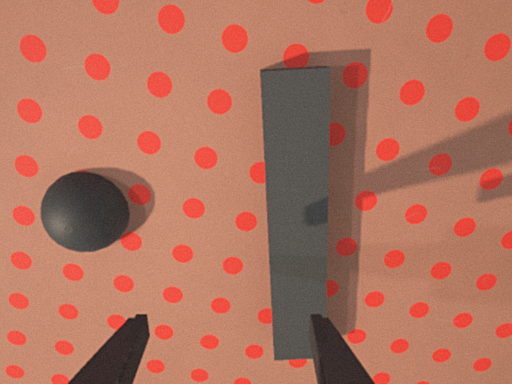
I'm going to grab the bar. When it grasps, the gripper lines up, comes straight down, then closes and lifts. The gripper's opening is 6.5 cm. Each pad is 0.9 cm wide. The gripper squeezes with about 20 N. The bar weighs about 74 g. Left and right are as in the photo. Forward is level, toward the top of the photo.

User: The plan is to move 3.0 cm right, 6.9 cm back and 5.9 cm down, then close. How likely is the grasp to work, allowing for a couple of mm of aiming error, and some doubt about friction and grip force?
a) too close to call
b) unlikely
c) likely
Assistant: c

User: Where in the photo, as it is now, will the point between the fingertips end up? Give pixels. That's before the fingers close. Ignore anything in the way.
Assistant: (286, 346)

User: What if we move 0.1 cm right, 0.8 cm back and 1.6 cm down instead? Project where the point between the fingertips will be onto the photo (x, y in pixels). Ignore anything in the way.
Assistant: (234, 313)

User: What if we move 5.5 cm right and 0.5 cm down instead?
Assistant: (359, 315)
